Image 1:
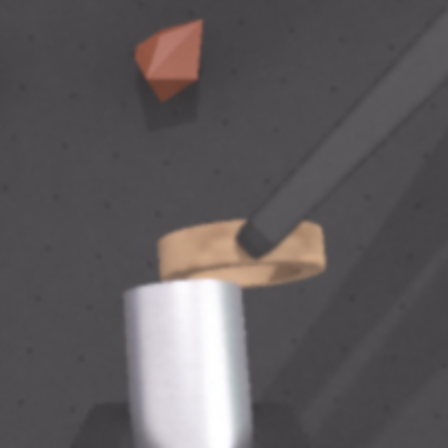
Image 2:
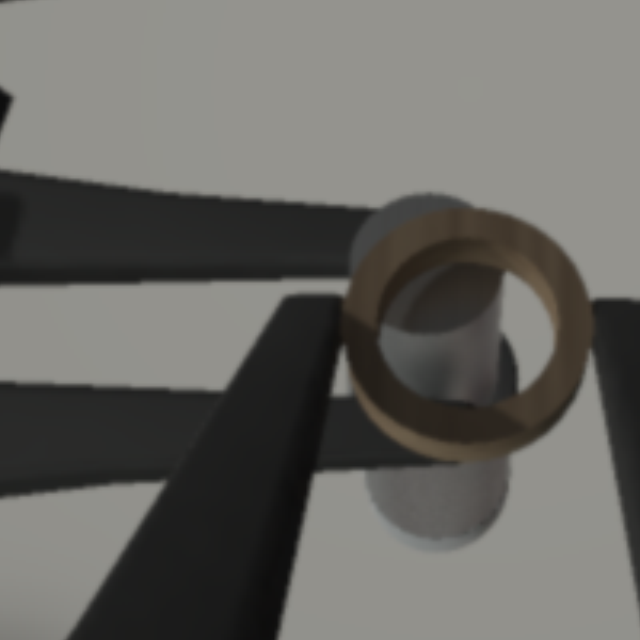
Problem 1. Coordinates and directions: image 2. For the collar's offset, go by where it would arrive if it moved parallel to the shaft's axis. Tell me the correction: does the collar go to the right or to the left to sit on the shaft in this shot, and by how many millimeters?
To the left, 4 millimeters
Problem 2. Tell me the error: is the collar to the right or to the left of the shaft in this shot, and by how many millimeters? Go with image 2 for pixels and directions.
To the right, 4 millimeters
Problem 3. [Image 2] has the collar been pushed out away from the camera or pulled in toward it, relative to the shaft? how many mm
pulled in toward the camera, 10 mm
